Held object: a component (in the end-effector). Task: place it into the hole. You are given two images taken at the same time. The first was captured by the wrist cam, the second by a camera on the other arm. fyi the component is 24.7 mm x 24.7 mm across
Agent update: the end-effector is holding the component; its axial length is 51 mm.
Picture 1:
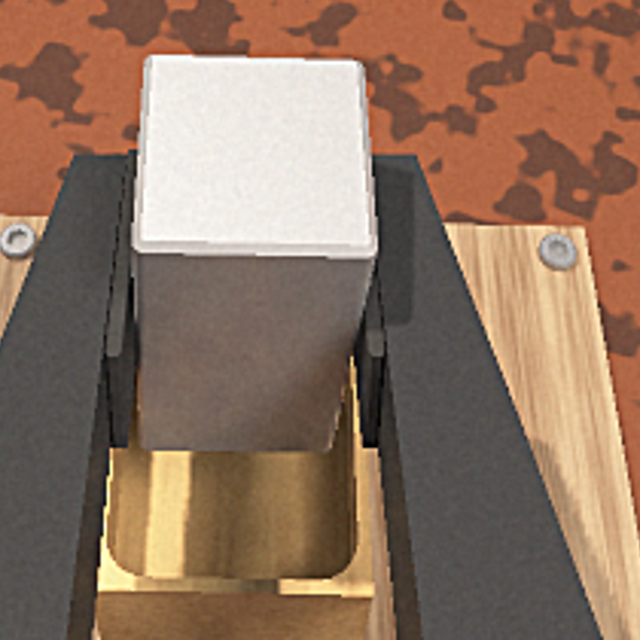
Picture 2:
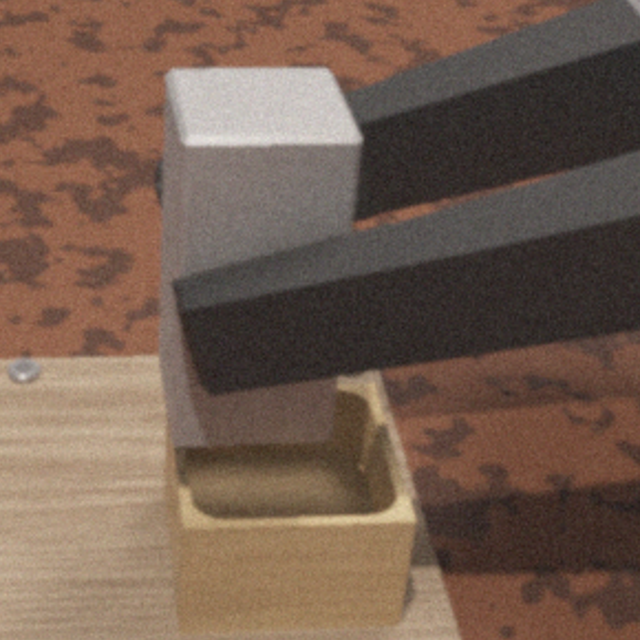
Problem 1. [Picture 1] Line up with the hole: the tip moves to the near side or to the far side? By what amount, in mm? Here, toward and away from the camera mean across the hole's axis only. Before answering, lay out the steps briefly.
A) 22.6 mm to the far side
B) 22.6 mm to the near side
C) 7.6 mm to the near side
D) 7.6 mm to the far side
Picture 1: tip at [236, 361], hole at [234, 448]
Picture 2: tip at [242, 402], hole at [285, 451]
Let g be the gap along the axis, d the offset away from picture 1's camera, and s the offset to the right in picture 1
s ≈ 0.4 mm
In picture 1 it looks 10.8 mm out along the axis: 0.37 g + 0.93 d = 10.8
In picture 2 it looks 7.1 mm out along the axis: 0.78 g - 0.14 d + 0.61 s = 7.1
Solving: g = 10.1 mm, d = 7.6 mm
Final answer: C

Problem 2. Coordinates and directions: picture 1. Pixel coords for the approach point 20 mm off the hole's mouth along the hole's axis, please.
[233, 384]

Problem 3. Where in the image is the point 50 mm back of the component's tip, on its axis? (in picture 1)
[254, 152]

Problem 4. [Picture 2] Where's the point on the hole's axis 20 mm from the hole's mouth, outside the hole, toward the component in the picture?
[294, 350]

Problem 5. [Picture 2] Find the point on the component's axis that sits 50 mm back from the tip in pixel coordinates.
[260, 109]

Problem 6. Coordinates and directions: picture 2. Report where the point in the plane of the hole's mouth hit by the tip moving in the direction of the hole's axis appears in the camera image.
[238, 452]

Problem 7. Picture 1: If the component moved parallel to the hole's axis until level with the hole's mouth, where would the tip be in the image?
[236, 394]
